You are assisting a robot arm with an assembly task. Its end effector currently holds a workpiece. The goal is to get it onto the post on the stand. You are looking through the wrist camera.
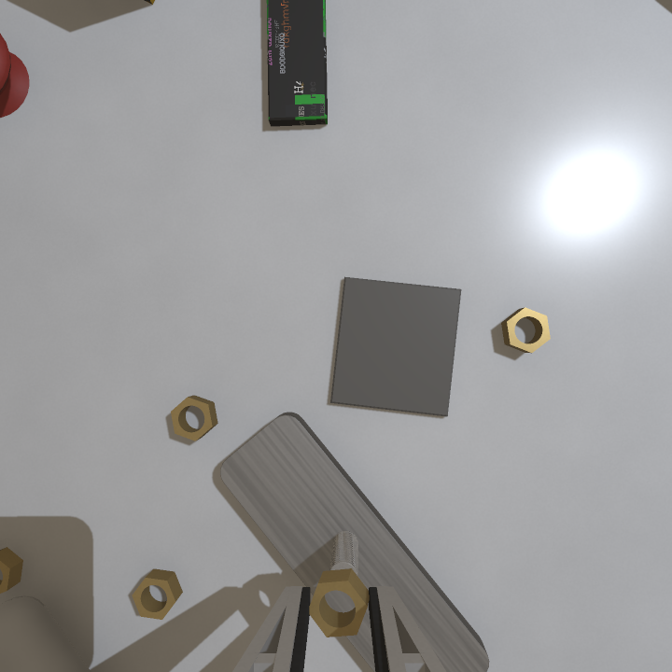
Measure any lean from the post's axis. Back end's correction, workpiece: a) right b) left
a
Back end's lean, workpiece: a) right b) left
b
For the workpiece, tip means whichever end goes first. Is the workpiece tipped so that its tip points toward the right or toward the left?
Its tip points toward the right.
